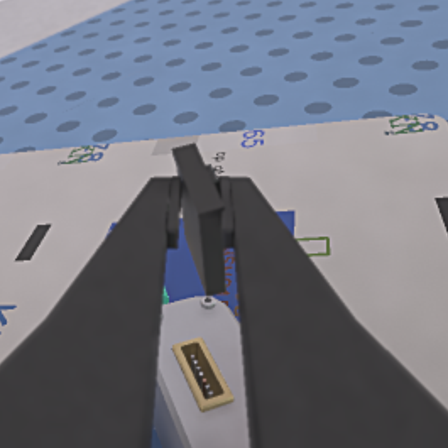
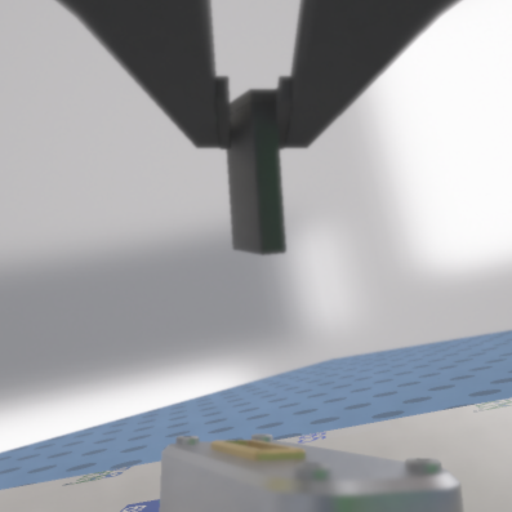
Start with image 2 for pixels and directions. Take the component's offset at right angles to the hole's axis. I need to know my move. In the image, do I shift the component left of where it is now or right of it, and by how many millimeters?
Left of it, 0.8 mm

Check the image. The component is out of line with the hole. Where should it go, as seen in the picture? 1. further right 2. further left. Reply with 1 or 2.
2

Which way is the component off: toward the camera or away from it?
Toward the camera, 1.6 mm.

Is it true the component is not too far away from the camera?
Yes

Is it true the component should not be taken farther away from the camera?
No

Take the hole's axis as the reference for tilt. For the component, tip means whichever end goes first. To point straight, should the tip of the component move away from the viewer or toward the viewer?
toward

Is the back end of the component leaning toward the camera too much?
Yes

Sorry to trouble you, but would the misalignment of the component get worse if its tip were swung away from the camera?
Yes

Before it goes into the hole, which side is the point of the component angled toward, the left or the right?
It's angled toward the right.

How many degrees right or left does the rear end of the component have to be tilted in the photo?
3° right.

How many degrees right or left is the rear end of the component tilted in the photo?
3° left.
